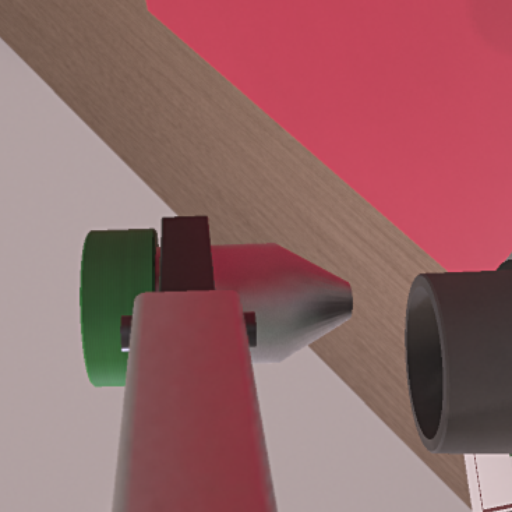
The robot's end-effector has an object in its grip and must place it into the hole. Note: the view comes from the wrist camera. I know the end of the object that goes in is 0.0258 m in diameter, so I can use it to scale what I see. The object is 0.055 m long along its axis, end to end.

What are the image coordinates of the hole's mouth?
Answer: (422, 361)
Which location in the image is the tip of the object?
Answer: (347, 300)
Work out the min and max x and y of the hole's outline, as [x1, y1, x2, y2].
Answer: [406, 286, 442, 439]
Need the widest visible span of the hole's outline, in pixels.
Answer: 154
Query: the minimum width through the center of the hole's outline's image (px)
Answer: 34
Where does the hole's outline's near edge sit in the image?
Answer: (442, 365)
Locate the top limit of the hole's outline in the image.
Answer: (418, 286)
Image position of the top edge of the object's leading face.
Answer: (347, 281)
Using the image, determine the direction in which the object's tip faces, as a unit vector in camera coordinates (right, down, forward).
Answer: [1.00, -0.03, -0.02]
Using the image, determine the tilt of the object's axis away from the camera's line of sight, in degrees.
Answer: 76
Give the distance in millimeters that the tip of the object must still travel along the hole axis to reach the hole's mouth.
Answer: 12.5 mm
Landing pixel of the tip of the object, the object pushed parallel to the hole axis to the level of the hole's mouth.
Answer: (408, 298)
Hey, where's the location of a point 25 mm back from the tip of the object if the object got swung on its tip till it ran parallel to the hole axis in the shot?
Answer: (231, 304)
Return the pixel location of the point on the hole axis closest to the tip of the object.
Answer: (356, 363)
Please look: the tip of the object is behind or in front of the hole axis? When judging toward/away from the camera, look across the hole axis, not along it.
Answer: Behind
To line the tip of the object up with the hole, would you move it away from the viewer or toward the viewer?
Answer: Toward
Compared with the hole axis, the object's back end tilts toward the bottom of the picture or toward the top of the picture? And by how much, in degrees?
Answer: 0 deg
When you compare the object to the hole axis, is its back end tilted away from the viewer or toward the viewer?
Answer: Toward
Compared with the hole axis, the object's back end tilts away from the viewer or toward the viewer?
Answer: Toward
